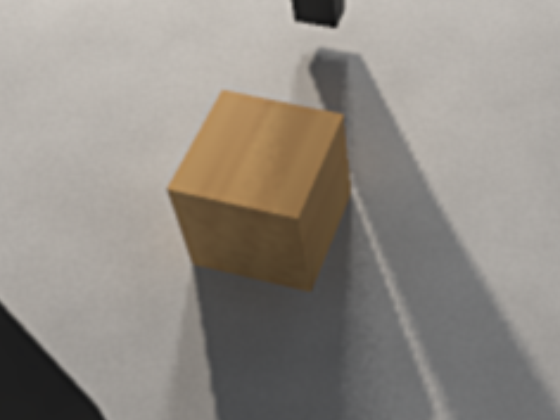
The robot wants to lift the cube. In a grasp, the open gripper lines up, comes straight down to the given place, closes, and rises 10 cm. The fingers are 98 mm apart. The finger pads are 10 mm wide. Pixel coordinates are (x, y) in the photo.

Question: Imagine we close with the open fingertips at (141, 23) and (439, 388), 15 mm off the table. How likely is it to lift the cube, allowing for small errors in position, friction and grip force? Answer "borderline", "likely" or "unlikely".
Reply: likely
